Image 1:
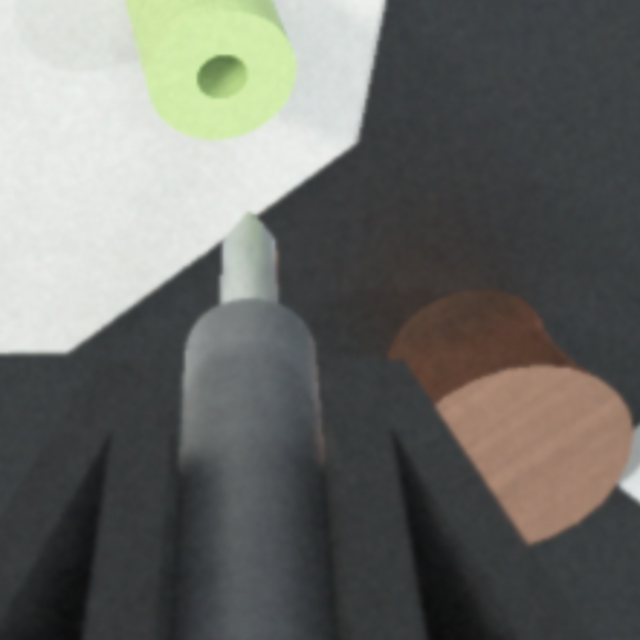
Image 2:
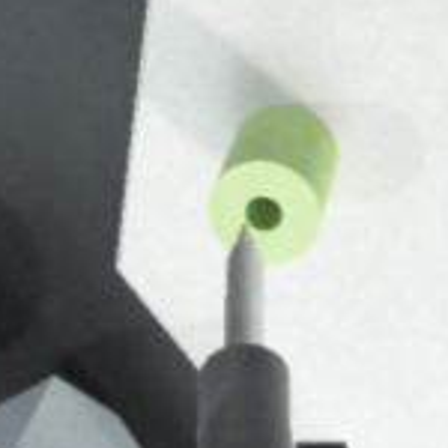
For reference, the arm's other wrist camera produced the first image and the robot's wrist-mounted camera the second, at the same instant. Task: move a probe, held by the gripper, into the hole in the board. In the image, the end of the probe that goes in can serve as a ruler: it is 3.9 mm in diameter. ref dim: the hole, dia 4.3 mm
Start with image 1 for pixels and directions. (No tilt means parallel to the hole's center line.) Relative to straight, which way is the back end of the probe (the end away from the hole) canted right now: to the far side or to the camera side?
Camera side
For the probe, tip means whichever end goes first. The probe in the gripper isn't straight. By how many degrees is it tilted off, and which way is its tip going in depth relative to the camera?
14°, tip away from the camera
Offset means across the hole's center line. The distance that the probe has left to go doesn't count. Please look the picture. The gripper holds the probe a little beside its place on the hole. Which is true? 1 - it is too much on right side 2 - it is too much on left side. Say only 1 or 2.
2
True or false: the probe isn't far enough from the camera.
False
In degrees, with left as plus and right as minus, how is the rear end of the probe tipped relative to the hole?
+7°
